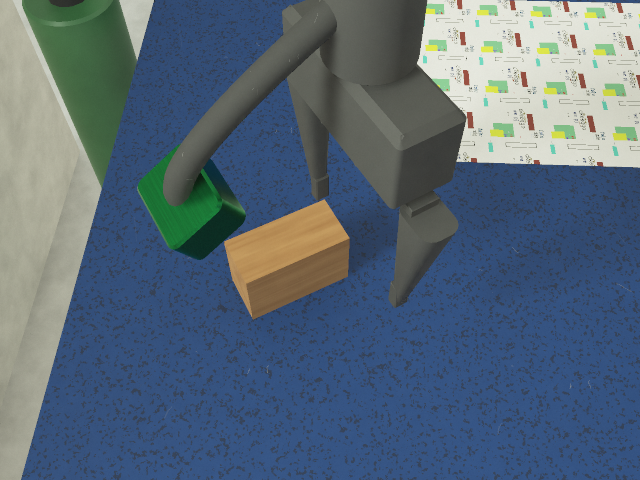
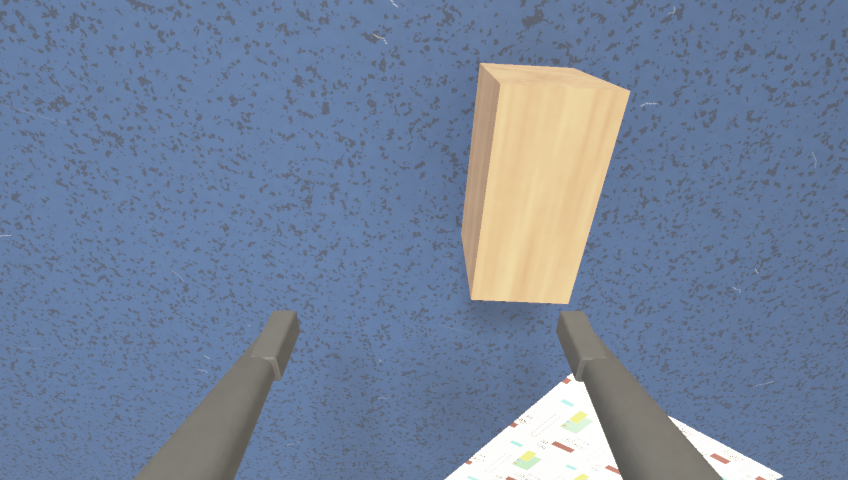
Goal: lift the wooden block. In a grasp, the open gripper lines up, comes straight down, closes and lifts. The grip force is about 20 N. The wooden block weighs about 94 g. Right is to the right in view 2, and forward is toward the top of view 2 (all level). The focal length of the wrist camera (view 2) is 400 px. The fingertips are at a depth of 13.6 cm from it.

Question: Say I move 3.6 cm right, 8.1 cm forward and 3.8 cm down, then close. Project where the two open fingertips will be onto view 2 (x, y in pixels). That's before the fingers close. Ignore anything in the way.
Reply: (405, 49) and (679, 48)

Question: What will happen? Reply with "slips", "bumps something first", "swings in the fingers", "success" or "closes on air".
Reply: closes on air
